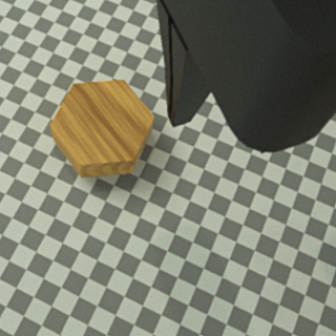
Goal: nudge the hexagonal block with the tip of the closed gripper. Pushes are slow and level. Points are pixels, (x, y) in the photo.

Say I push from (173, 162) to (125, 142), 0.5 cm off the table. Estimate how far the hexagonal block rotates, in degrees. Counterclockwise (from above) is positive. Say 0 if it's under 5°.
0
